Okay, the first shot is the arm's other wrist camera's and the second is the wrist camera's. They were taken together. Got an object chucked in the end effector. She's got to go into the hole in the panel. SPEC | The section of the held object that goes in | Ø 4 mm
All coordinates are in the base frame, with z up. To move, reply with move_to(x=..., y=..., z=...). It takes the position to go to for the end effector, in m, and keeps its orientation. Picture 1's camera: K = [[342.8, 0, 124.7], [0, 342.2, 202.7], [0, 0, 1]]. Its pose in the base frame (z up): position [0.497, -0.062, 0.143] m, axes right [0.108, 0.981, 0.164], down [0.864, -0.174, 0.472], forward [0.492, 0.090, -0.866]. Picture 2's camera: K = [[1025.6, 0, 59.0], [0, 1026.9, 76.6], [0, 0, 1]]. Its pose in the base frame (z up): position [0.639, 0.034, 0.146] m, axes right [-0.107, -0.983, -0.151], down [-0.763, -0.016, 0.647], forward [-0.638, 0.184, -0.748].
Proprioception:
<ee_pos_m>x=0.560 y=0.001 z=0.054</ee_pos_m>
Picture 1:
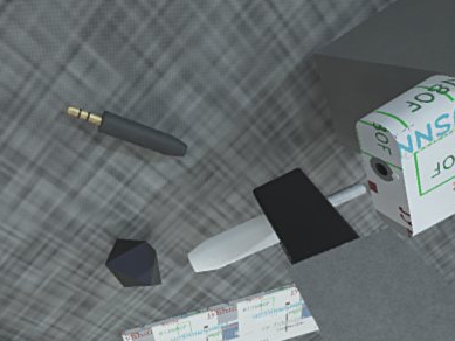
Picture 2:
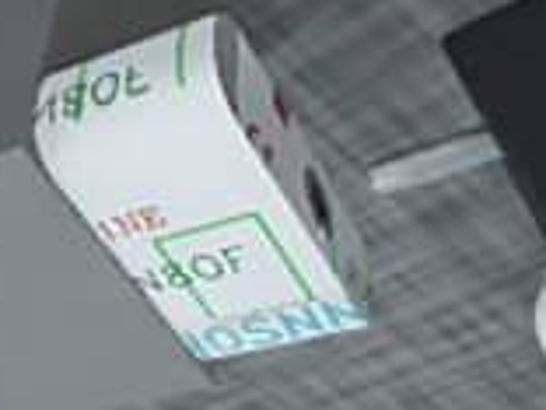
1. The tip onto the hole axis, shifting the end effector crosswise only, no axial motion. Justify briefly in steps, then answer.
Now at x=0.560 y=0.001 z=0.054
Move by x=-0.002 y=-0.001 z=-0.001
x: 0.560 - 0.002 = 0.558
y: 0.001 - 0.001 = 0.000
z: 0.054 - 0.001 = 0.053
So: move_to(x=0.558, y=0.000, z=0.053)
